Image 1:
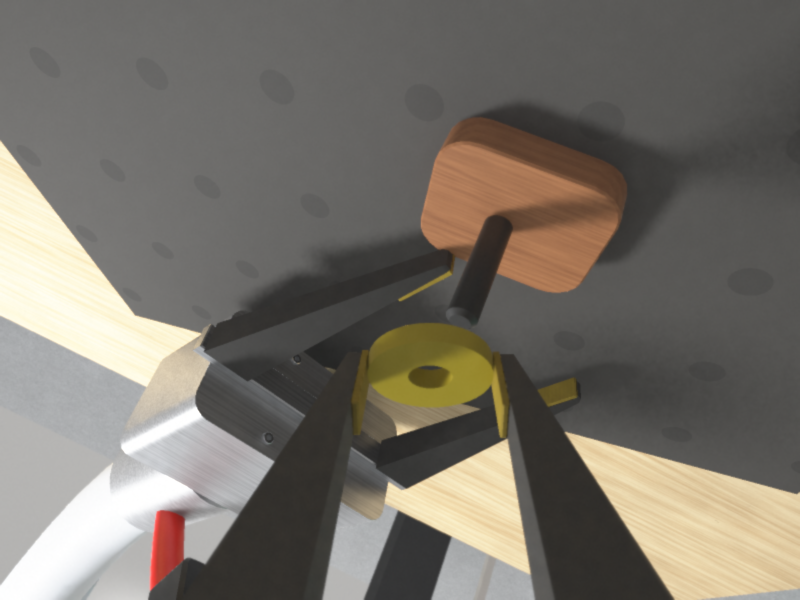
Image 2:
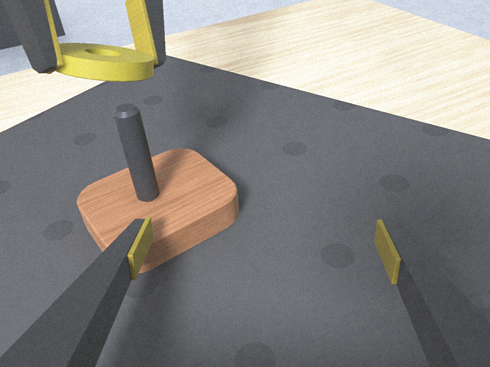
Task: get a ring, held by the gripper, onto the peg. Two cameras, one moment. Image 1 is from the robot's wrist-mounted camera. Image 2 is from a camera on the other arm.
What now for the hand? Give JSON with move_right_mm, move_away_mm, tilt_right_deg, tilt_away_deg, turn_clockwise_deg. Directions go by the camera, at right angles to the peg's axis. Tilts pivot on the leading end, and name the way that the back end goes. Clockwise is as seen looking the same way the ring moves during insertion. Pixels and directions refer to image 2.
{"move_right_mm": 3.4, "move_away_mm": 0.1, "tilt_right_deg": -16, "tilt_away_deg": -10, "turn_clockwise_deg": 0}
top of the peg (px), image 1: [459, 322]
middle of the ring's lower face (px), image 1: [430, 358]
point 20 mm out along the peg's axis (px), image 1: [433, 389]
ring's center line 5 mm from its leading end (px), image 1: [430, 376]
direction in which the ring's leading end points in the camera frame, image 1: [0.03, -0.79, 0.62]
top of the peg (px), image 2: [125, 107]
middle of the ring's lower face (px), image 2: [102, 70]
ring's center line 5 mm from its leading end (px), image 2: [103, 52]
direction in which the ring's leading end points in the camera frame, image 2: [-0.14, 0.91, 0.39]
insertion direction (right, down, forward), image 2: [0.07, 0.78, 0.62]
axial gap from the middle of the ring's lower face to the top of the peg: 13 mm
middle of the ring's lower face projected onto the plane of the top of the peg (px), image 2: [114, 110]
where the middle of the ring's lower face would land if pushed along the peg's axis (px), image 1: [448, 315]
